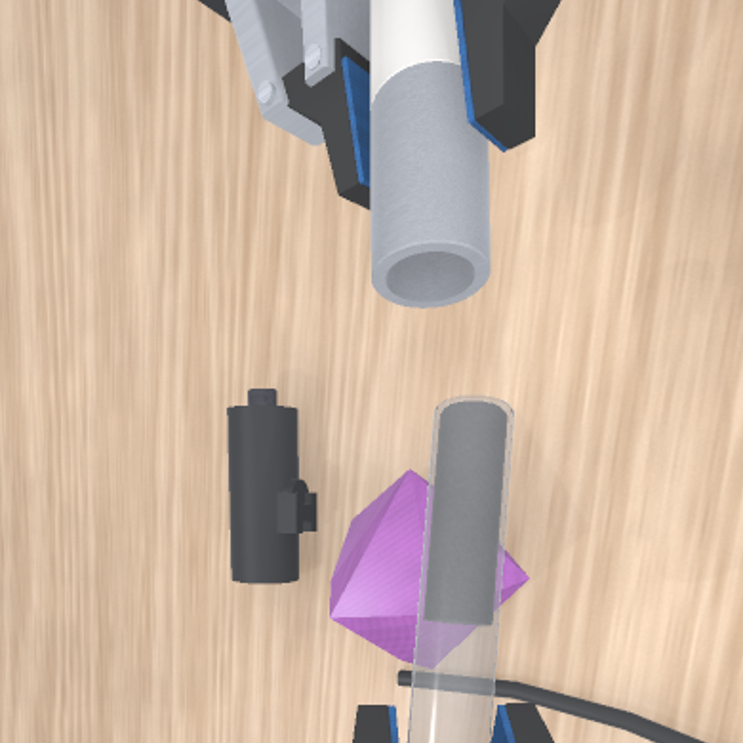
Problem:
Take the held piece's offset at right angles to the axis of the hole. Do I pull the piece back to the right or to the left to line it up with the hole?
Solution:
left

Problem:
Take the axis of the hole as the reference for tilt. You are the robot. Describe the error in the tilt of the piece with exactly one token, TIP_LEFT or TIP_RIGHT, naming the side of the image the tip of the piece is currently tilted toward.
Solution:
TIP_RIGHT

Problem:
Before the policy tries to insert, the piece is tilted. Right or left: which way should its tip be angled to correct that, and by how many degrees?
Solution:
Left, 5 degrees
